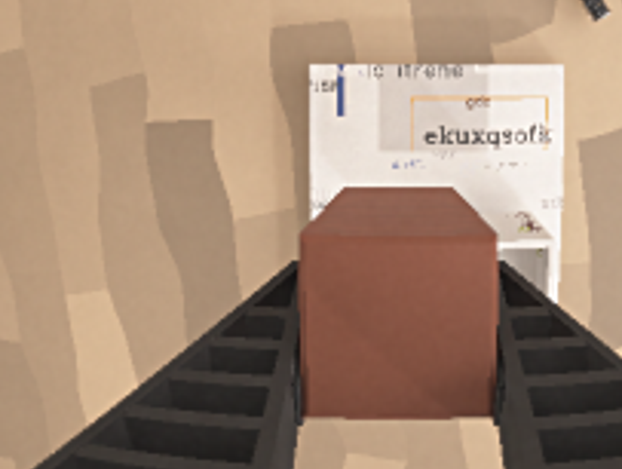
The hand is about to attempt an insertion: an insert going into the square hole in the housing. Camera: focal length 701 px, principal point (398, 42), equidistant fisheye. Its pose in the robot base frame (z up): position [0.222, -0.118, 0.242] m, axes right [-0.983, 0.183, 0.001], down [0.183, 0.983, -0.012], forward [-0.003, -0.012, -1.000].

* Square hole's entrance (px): (507, 288)
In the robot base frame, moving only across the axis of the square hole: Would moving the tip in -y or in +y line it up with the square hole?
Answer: +y
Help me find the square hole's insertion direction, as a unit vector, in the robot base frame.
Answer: [0.00, 0.00, -1.00]
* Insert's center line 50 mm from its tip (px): (398, 291)
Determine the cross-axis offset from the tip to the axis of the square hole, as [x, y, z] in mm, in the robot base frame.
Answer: [-26.1, 32.9, 0.0]
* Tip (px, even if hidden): (398, 239)
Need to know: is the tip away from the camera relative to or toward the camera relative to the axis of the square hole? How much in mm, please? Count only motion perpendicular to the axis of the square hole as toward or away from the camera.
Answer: Toward, 35 mm
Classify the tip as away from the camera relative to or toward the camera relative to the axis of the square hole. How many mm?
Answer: Toward, 35 mm
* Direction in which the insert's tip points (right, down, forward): [0.00, 0.12, 0.99]
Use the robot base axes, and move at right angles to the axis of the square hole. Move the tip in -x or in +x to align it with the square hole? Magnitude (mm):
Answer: -x, 26 mm
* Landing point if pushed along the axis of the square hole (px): (398, 198)
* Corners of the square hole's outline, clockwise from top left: (466, 250), (548, 247), (545, 323), (465, 326)
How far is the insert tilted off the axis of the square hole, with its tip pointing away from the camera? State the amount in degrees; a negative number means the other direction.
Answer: 6.1
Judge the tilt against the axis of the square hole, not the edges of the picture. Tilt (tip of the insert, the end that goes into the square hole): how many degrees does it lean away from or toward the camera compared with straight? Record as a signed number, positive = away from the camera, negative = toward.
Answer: 6.1°
